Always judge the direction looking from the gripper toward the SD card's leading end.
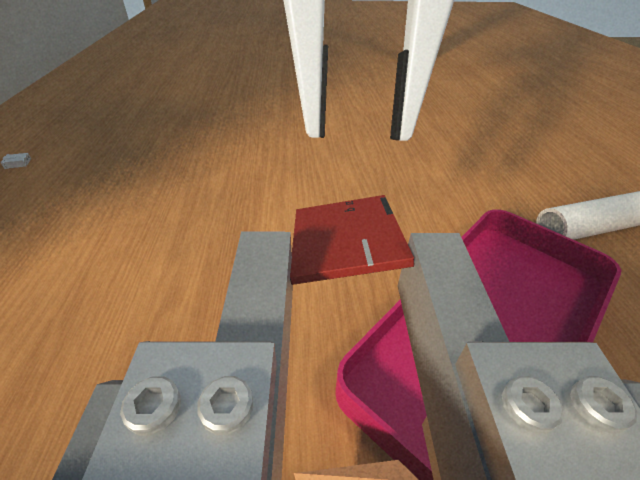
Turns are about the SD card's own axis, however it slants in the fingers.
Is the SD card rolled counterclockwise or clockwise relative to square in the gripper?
counterclockwise
